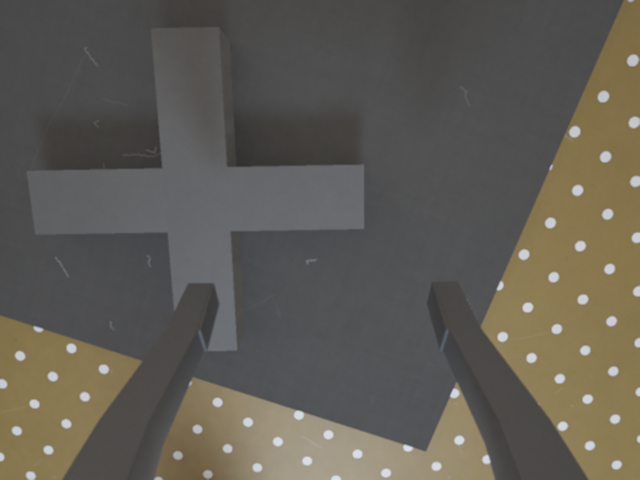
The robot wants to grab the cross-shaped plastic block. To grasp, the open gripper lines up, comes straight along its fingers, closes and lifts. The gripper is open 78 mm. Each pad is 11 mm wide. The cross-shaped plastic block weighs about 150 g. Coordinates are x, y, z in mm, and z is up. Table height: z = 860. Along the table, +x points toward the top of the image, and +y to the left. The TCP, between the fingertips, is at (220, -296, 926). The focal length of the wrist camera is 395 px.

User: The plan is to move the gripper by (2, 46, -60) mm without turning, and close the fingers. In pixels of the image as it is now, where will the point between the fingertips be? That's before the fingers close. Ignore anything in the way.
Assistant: (233, 254)

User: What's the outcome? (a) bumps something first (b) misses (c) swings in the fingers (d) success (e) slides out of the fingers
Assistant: d
